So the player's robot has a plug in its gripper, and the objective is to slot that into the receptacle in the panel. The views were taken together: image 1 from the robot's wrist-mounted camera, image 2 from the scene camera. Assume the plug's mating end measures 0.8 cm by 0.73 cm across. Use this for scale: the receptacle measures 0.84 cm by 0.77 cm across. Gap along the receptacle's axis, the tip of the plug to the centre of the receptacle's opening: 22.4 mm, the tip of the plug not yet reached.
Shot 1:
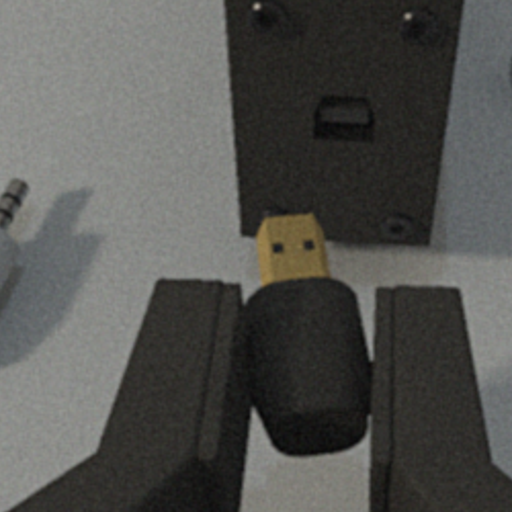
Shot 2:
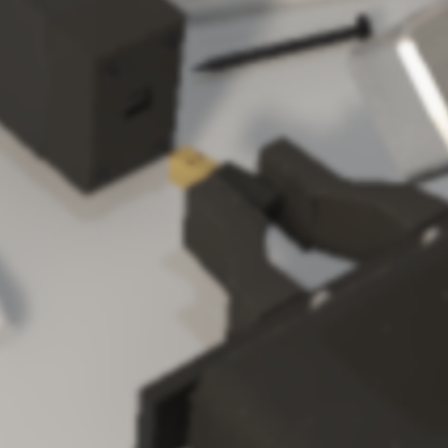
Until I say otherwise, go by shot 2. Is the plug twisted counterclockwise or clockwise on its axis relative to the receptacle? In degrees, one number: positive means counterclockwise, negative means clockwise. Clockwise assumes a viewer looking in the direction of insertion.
+1.7

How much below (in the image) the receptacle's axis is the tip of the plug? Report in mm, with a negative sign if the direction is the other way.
+5

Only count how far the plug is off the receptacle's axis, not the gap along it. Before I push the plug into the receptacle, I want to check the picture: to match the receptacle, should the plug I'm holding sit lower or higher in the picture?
higher

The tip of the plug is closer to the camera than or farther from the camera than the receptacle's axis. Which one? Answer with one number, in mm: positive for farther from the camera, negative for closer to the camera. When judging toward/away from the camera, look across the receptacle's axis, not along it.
-3

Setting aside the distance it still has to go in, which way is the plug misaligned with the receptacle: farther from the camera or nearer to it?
Nearer

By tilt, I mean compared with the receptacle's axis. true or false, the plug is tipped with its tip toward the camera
true

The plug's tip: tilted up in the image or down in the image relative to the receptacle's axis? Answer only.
down

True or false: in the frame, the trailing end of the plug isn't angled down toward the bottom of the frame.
True
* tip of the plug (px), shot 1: (289, 238)
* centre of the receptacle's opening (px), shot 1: (344, 119)
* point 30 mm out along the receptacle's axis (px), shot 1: (334, 283)
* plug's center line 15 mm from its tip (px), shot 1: (303, 327)
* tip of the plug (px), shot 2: (178, 161)
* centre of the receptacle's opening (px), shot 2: (139, 101)
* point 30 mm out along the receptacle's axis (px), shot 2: (216, 167)
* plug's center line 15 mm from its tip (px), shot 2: (225, 186)
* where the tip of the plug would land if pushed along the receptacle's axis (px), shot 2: (121, 112)
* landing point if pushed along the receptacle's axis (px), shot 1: (302, 121)

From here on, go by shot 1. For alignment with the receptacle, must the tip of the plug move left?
no

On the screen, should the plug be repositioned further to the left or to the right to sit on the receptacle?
It should be repositioned further to the right.

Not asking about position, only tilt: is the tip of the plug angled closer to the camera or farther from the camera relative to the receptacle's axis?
farther

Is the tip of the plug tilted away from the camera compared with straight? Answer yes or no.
yes

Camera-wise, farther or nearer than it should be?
Farther

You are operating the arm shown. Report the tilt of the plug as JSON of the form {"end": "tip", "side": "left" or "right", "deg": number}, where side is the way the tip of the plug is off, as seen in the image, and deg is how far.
{"end": "tip", "side": "left", "deg": 9.7}
